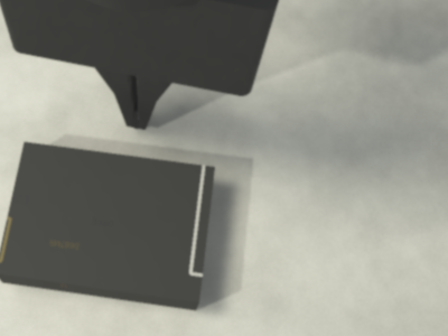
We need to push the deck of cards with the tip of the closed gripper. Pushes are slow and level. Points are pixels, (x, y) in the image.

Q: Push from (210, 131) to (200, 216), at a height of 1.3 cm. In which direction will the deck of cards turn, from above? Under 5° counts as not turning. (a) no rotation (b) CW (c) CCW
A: b
